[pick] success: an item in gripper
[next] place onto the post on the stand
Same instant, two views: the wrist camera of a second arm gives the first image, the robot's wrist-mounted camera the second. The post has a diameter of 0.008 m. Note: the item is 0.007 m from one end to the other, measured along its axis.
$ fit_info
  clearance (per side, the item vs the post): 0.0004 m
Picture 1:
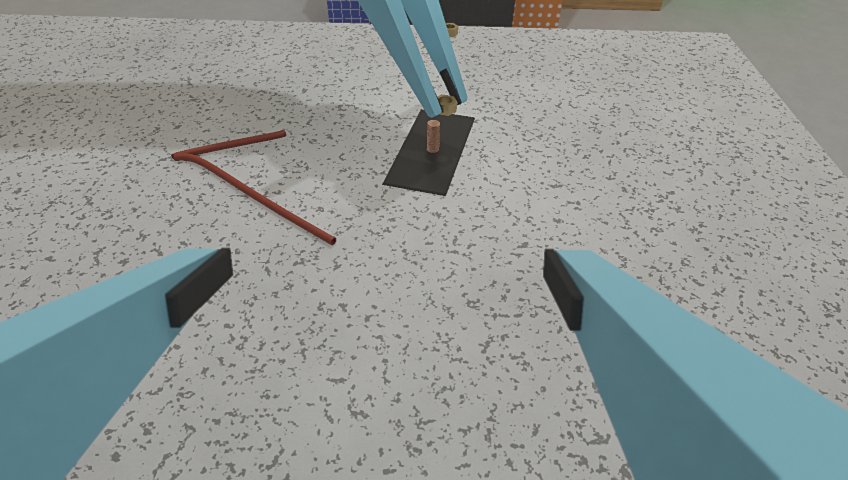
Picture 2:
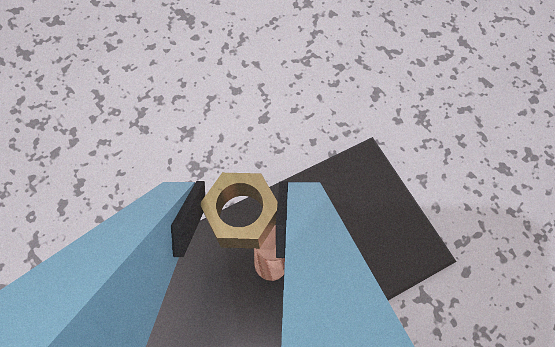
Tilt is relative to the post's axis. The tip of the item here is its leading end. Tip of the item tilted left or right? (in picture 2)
Right

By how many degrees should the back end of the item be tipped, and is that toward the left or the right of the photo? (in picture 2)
3°, toward the right.

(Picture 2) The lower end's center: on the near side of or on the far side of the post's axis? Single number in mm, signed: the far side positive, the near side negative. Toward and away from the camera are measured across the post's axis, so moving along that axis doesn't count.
3

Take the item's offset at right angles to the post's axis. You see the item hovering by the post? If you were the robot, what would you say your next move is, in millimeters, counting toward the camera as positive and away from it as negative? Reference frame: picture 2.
+3 mm
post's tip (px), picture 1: (433, 123)
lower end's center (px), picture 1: (444, 110)
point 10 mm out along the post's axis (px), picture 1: (434, 108)
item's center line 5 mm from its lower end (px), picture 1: (445, 102)
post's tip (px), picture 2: (273, 242)
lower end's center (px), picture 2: (242, 216)
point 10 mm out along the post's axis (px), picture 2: (274, 227)
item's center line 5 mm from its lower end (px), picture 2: (240, 208)
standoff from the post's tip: 7 mm
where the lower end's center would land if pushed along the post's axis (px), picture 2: (243, 228)
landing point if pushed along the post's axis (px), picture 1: (444, 120)
